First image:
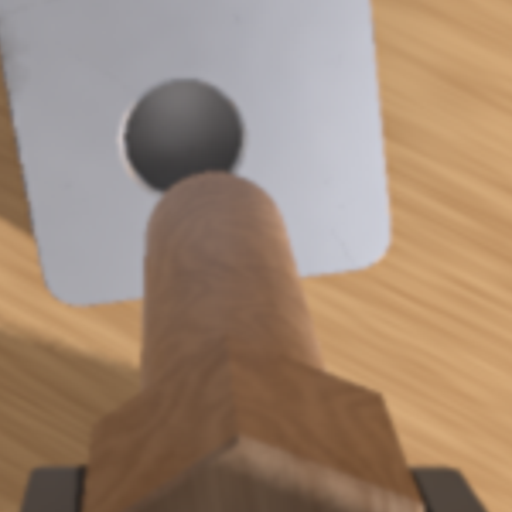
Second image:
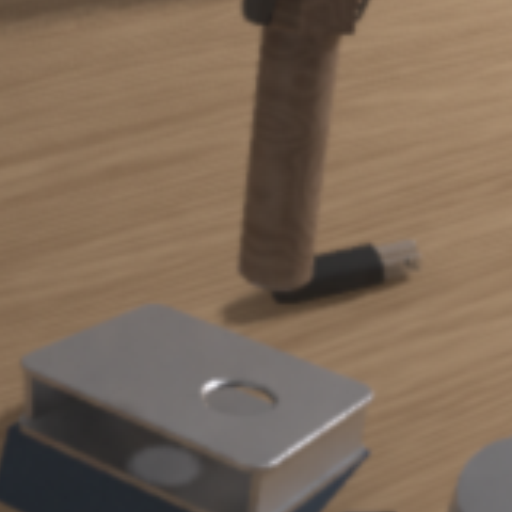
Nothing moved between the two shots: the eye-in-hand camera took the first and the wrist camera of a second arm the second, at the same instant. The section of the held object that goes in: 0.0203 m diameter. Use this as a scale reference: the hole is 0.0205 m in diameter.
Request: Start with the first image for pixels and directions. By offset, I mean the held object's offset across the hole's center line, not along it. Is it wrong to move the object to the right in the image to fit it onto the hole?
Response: Yes
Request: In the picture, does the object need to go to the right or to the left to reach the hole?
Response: It needs to go to the left.
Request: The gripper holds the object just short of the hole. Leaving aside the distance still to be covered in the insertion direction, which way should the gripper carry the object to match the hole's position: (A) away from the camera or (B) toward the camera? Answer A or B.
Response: B
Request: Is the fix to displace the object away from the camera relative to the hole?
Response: No
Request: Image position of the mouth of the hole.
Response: [182, 141]
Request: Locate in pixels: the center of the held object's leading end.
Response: [214, 235]
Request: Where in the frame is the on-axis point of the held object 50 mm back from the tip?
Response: [232, 384]
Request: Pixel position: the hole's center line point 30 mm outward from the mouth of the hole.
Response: [185, 192]
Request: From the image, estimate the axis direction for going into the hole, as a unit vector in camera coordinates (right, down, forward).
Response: [0.04, -0.34, 0.94]
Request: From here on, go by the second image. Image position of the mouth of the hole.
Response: [239, 397]
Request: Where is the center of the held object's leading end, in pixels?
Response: [273, 279]
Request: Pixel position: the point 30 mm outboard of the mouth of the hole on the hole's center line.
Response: [249, 302]
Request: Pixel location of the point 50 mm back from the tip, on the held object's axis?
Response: [293, 102]
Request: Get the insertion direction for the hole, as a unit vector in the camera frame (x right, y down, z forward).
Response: [-0.16, 0.90, 0.40]
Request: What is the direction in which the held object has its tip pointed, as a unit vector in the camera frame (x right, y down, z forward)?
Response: [-0.16, 0.90, 0.40]
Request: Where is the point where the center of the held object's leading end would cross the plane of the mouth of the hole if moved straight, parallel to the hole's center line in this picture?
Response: [260, 398]
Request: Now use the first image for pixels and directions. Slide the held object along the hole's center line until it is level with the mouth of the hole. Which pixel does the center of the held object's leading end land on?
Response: [206, 164]
